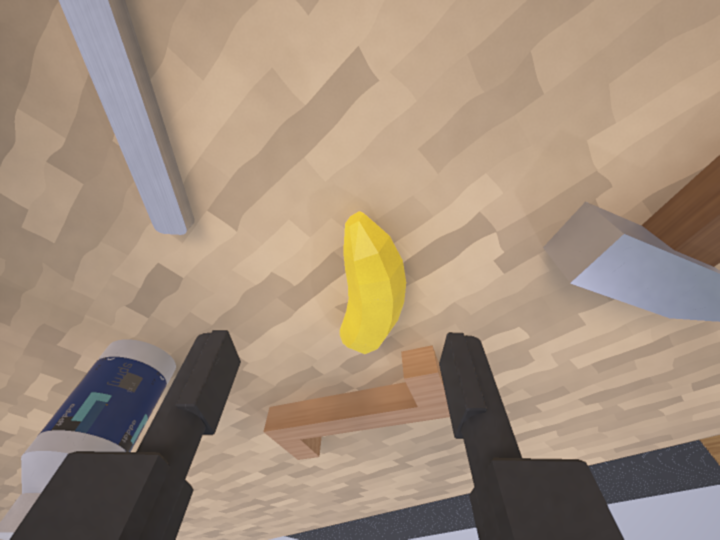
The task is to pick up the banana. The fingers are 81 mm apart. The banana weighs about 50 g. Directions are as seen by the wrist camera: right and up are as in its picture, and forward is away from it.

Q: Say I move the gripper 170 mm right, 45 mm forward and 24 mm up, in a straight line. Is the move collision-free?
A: No
